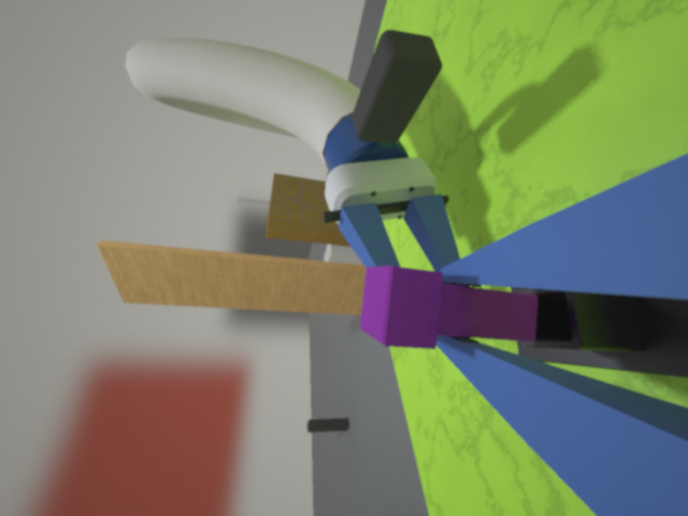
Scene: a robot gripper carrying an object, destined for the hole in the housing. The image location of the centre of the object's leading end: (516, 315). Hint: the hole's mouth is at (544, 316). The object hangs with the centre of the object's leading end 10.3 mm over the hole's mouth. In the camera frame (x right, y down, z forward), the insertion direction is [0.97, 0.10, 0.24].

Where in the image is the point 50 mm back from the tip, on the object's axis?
(420, 305)

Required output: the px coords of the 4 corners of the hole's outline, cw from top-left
(522, 295), (563, 290), (571, 340), (528, 339)

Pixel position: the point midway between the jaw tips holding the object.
(442, 306)

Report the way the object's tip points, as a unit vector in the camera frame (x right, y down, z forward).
[0.96, 0.13, 0.23]

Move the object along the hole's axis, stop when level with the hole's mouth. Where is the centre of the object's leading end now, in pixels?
(534, 316)

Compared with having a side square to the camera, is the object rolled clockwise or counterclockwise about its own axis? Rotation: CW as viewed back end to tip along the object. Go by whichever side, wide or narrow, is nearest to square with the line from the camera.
clockwise

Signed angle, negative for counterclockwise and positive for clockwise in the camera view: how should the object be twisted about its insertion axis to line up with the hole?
-12°

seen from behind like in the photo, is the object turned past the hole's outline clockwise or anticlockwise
clockwise

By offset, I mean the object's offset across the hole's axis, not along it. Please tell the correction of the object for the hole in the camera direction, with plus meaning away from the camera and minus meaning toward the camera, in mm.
-5 mm

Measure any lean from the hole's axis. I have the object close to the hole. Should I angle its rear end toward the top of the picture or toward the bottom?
Bottom

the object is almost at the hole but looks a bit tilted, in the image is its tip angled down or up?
its tip is angled down.

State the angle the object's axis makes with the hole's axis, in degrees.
2°
